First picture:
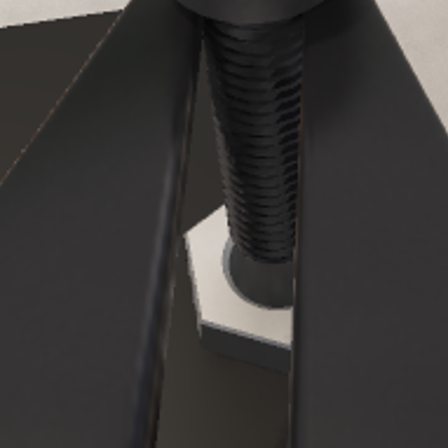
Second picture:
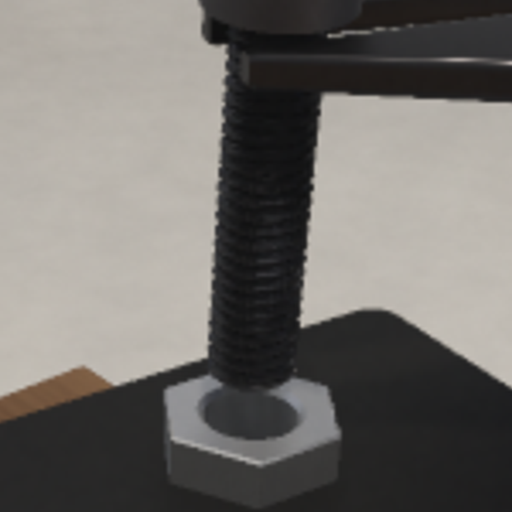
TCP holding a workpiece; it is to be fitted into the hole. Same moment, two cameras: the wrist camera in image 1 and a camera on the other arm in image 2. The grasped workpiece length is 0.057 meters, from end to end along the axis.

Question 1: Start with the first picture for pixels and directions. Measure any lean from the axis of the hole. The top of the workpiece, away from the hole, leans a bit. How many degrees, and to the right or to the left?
2° to the left
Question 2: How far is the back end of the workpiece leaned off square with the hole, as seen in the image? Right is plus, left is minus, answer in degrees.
-2°
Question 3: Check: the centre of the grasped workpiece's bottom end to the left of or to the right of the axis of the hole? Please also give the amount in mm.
0.5 mm left
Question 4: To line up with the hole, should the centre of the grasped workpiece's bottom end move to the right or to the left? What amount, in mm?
0.5 mm right
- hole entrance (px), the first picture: (279, 258)
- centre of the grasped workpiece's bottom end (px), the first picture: (275, 225)
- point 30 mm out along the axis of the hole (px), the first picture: (279, 118)
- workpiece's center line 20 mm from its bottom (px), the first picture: (268, 130)
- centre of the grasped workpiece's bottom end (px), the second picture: (250, 369)
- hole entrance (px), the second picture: (251, 410)
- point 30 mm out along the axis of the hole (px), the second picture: (264, 202)
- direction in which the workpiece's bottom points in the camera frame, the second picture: [-0.03, 0.76, 0.65]
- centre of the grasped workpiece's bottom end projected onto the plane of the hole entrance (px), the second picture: (247, 413)
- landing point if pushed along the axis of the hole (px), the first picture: (275, 253)
